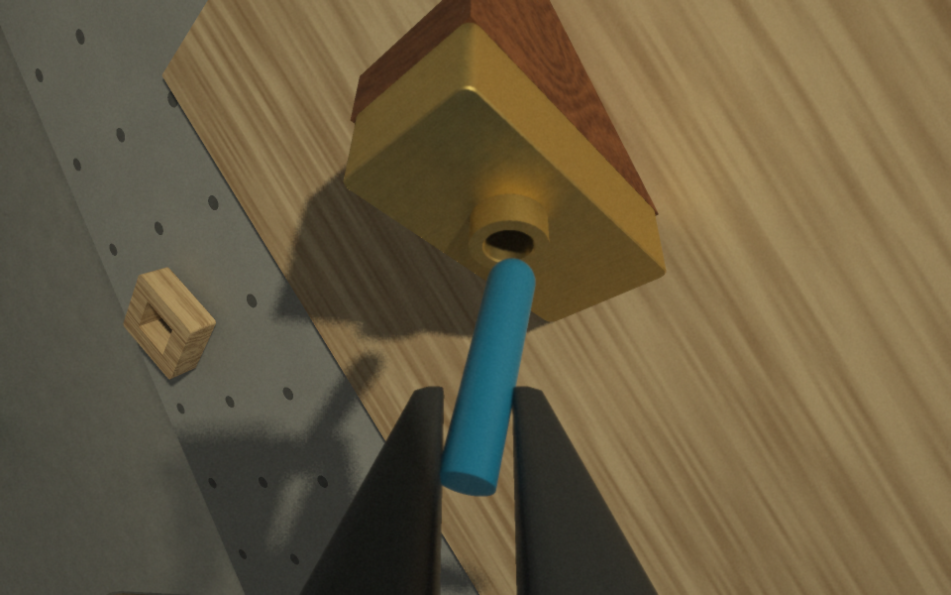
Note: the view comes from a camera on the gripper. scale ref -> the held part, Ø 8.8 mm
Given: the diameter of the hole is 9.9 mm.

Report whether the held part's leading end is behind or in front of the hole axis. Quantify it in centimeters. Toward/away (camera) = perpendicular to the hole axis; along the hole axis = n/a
In front, 0.41 cm

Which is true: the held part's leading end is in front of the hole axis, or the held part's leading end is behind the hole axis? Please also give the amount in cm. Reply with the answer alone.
In front, 0.41 cm

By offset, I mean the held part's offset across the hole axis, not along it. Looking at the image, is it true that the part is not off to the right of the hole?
No

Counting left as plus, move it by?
1.2 mm

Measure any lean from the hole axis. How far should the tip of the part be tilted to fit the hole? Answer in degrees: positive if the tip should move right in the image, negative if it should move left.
-11°

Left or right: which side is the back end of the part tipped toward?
Left

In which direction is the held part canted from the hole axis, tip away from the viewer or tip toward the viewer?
Away
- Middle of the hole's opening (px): [508, 247]
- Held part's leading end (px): [515, 264]
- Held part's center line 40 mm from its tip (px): [469, 468]
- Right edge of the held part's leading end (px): [525, 266]
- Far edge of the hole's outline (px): [509, 262]
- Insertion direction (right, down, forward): [0.02, -0.83, 0.56]
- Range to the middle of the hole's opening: 11.8 cm
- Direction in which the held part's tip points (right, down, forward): [0.21, -0.78, 0.59]
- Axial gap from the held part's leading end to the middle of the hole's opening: 0.75 cm
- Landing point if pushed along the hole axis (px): [514, 233]
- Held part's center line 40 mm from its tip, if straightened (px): [519, 479]
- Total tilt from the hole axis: 11°
